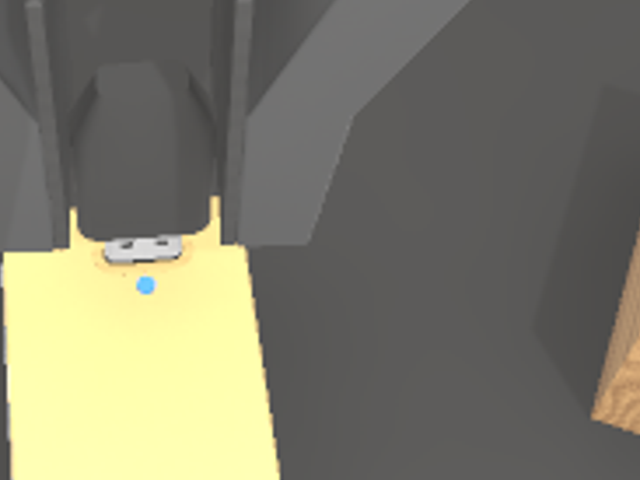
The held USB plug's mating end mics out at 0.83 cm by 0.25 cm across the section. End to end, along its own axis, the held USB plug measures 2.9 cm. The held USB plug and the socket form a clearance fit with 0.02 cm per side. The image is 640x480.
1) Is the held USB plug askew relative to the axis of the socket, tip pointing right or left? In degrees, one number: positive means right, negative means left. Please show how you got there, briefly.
Tip at (143, 250)
20 mm back along its center line: (142, 140)
If it were straight, that would be at (140, 140)
The difference has a component of 2.5 px right
At about 10.55 px/mm, that's 2.5 / 10.55 = 0.2 mm
Its back end leans asin(0.2 / 20) = 1° that way, so its tip points left
Final answer: -1
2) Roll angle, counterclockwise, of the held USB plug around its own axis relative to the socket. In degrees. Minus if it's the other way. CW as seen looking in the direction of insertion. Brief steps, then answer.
Across its tip, its midline runs from (105, 253) to (181, 247)
Matched to the socket, that would run from (105, 253) to (181, 247)
So it's rolled about 0°
Final answer: 0
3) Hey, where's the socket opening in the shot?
(142, 251)
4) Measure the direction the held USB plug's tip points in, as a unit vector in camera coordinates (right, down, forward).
[0.01, 0.52, 0.85]
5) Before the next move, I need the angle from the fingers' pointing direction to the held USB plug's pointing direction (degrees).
1
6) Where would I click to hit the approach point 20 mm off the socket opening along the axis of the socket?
(139, 141)
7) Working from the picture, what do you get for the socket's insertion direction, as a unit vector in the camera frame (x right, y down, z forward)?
[0.02, 0.52, 0.86]
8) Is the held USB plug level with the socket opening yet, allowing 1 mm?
Yes
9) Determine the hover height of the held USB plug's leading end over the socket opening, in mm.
0.2
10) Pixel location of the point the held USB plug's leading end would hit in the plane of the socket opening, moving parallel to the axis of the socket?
(143, 251)
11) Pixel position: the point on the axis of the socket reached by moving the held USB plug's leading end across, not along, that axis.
(142, 250)
